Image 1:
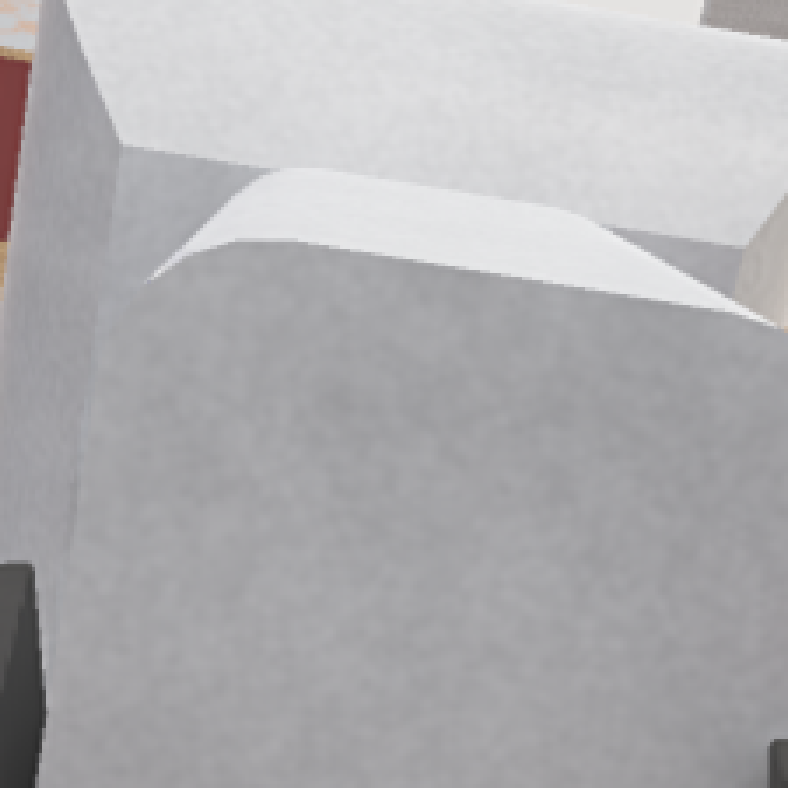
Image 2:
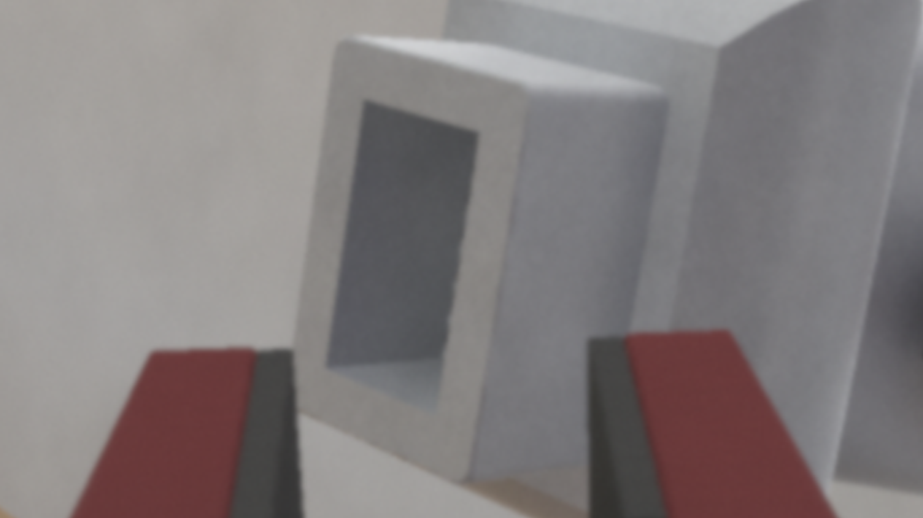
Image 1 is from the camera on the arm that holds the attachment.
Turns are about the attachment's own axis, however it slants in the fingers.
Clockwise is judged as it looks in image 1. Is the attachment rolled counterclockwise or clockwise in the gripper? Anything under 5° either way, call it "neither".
clockwise

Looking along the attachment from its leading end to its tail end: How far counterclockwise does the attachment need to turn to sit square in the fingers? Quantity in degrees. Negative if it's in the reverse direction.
-12

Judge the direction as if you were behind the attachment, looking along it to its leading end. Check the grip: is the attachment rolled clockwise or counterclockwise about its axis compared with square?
clockwise
